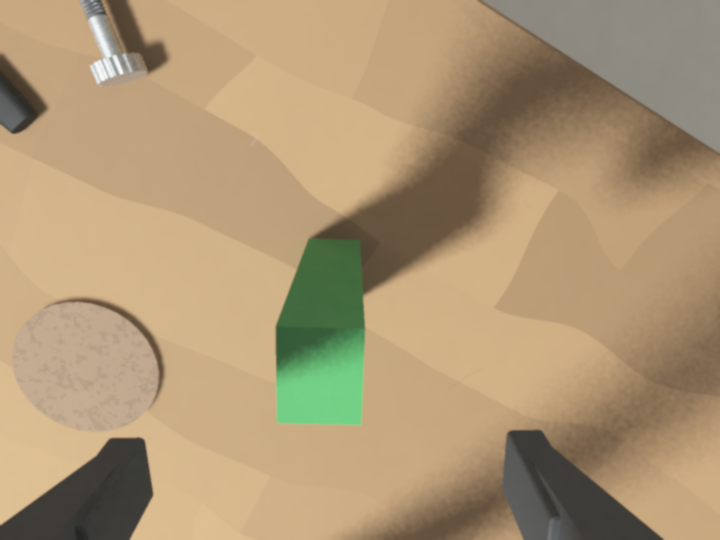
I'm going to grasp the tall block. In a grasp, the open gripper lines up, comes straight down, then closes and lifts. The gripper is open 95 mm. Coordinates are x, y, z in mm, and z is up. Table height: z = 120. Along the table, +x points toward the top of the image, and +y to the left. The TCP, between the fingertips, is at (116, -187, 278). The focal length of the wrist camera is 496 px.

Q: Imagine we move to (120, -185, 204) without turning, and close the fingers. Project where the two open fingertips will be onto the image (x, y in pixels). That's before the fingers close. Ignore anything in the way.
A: (214, 339) and (447, 335)

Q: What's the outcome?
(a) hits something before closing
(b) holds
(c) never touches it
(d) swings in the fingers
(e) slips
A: b

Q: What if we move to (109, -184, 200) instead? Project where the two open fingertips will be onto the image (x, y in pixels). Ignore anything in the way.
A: (216, 357) and (441, 353)

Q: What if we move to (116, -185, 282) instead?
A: (136, 479) and (503, 472)

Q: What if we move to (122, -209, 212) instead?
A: (270, 341) and (512, 337)

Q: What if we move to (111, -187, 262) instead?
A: (172, 447) and (487, 440)
